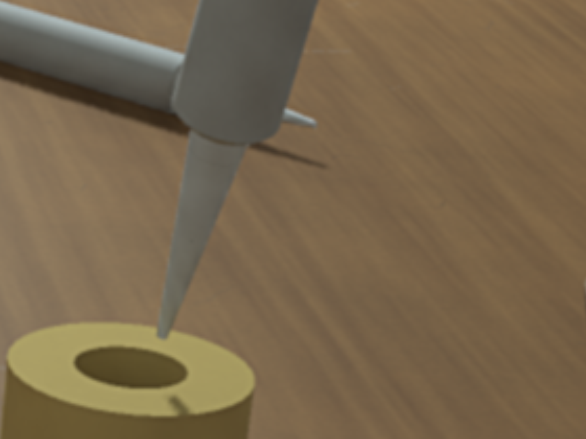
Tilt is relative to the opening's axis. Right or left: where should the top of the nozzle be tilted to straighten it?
left
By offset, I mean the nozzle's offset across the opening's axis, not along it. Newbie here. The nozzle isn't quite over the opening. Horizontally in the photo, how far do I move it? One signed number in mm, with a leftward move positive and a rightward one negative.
+2.4 mm
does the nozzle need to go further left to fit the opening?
yes
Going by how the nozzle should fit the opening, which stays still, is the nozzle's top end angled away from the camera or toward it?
The top end is angled 16 degrees toward the camera.
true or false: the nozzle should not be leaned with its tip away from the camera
true
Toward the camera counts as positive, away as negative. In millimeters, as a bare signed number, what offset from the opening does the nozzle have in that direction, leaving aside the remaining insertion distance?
0.9
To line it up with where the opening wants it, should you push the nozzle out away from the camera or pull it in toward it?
Push out
